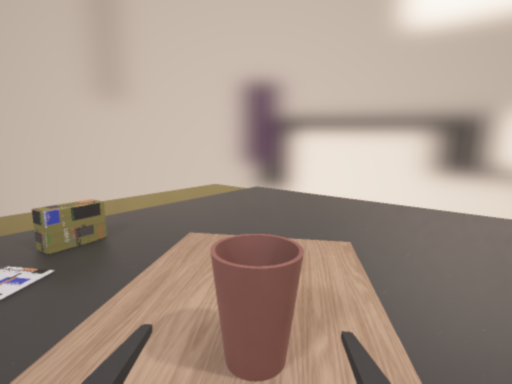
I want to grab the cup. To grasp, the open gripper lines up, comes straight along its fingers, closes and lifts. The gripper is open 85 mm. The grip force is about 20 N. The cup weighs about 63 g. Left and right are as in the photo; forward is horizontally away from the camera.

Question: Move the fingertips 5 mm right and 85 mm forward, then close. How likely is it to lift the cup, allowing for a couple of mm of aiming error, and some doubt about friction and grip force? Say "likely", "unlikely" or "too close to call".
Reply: likely
